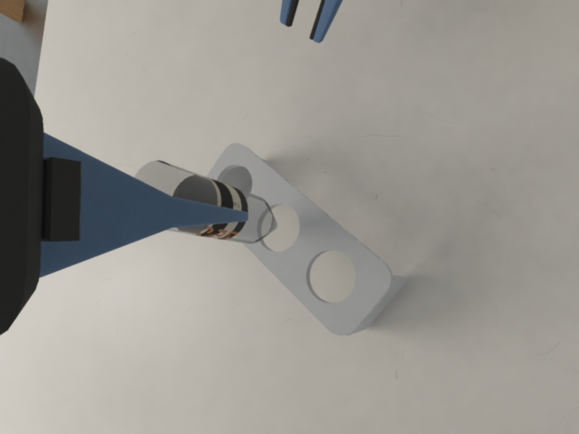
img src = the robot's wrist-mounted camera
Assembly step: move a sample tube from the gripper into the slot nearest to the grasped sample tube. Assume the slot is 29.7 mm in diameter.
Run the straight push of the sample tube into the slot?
Yes. It's lined up and straight, so push it straight in.
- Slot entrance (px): (277, 227)
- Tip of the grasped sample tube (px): (272, 225)
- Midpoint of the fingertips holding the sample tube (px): (212, 216)
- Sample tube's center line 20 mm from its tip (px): (254, 220)
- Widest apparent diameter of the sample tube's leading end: 11 px
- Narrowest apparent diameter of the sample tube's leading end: 10 px
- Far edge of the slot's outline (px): (257, 222)
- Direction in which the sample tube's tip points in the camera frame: [0.45, 0.14, 0.88]
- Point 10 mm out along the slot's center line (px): (269, 225)
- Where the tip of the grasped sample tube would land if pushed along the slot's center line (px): (278, 226)
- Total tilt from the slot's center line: 0°
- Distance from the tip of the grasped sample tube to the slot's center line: 1 mm
